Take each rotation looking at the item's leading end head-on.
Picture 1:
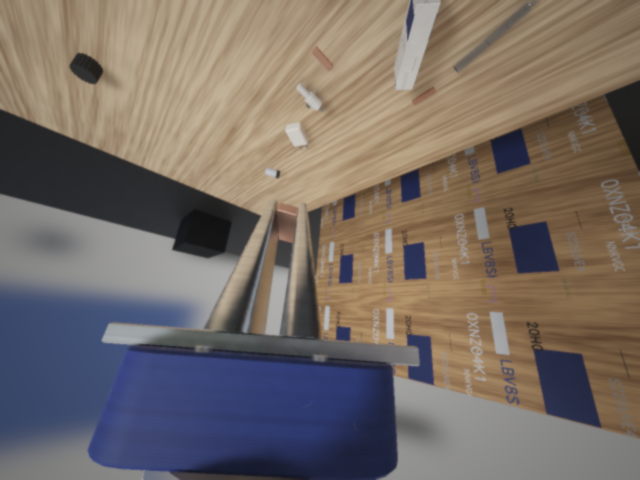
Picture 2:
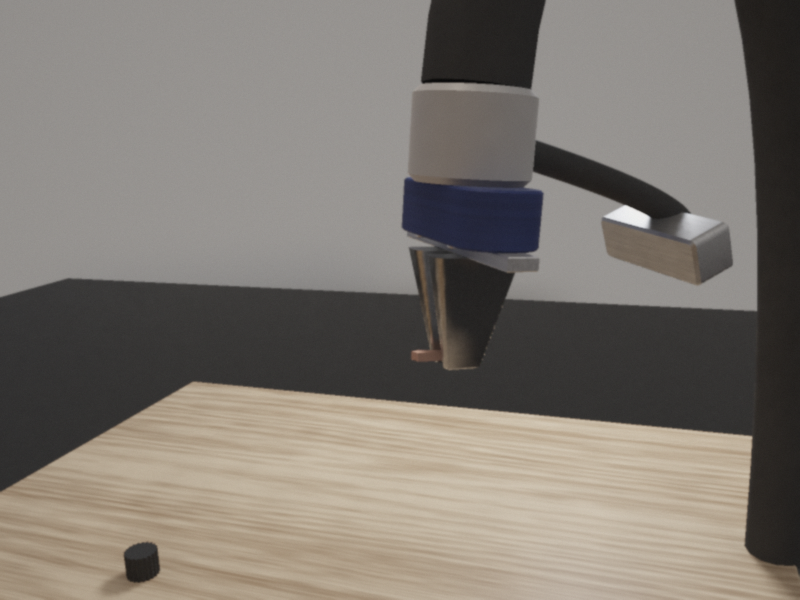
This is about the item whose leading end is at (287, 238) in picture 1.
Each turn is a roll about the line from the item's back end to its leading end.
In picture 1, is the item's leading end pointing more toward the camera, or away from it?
Away

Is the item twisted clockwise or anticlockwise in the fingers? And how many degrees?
Anticlockwise, 9.5 degrees
